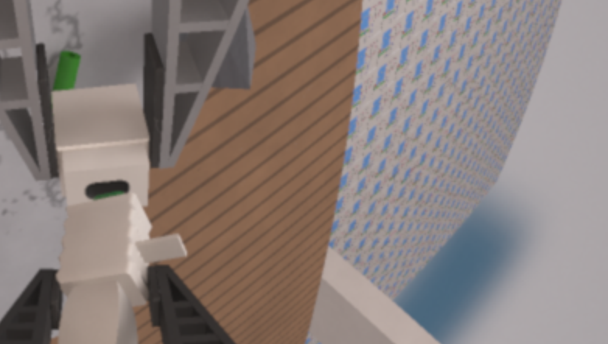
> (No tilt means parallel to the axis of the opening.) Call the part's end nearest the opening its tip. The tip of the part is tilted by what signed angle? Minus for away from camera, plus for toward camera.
-2°
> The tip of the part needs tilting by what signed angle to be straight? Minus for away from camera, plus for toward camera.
+2°
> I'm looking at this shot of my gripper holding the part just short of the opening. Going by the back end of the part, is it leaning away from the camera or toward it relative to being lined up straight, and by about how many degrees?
Toward the camera, 2°
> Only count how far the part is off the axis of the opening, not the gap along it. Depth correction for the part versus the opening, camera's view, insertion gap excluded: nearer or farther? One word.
farther
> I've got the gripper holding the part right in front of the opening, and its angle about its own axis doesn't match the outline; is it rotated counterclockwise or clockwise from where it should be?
It's rotated 19° counterclockwise from where it should be.
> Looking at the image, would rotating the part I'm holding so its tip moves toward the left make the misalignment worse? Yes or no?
No
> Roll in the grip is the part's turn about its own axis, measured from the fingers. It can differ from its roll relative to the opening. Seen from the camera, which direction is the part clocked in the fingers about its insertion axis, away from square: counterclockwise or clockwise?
counterclockwise
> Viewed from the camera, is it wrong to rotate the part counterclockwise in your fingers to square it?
Yes
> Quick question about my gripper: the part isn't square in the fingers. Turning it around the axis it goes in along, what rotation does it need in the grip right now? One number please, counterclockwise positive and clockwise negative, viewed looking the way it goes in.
-20°
